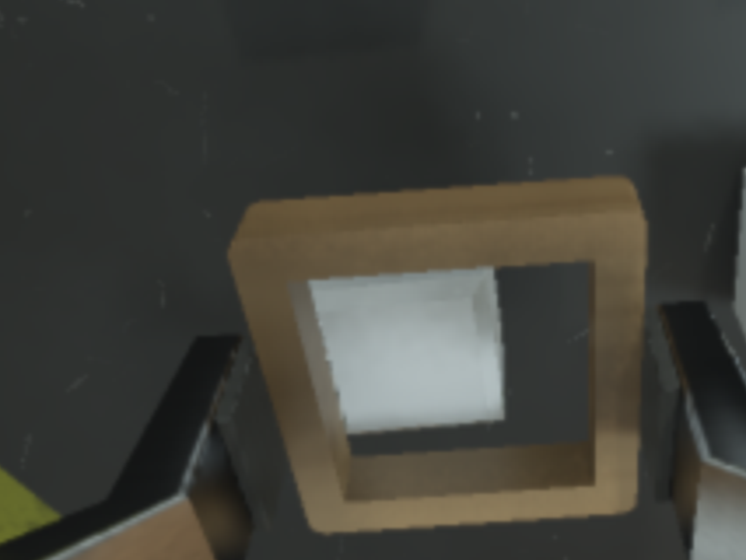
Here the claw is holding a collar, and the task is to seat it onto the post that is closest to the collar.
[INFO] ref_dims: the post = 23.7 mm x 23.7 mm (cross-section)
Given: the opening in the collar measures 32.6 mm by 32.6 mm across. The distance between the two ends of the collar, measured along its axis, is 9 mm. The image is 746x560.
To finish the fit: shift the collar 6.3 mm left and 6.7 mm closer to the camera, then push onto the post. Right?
Not yet. That move goes the wrong way. Move the collar 6.3 mm left and 6.7 mm farther from the camera. Then guide it straight on.
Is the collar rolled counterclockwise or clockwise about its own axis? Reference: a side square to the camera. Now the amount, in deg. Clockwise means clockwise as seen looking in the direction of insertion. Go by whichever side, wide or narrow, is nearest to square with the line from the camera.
counterclockwise, 7°
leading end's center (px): [457, 351]
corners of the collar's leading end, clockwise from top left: [240, 202], [635, 173], [626, 467], [321, 488]
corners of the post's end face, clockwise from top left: [316, 313], [471, 297], [489, 419], [350, 432]
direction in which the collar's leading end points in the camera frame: [-0.03, -0.64, 0.77]
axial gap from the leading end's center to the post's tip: 4.7 mm
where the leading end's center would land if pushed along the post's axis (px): [458, 330]
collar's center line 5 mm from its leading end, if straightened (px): [457, 374]
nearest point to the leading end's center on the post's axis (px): [405, 390]
